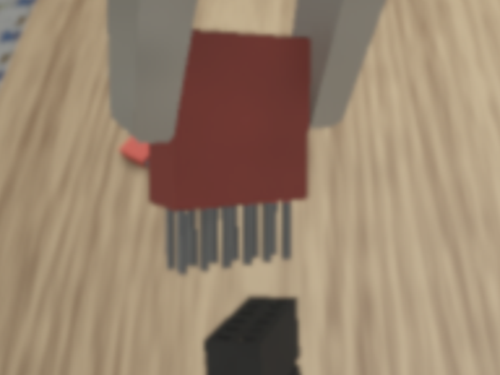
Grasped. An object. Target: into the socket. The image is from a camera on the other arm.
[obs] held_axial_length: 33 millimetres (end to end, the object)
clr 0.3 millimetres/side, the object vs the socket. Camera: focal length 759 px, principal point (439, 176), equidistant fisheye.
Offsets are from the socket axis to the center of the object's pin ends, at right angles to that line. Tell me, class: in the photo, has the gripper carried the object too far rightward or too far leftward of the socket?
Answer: It has carried it too far leftward.

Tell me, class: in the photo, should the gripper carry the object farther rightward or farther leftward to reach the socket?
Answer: It should carry it farther rightward.

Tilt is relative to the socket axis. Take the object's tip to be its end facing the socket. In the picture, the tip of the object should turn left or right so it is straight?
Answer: right
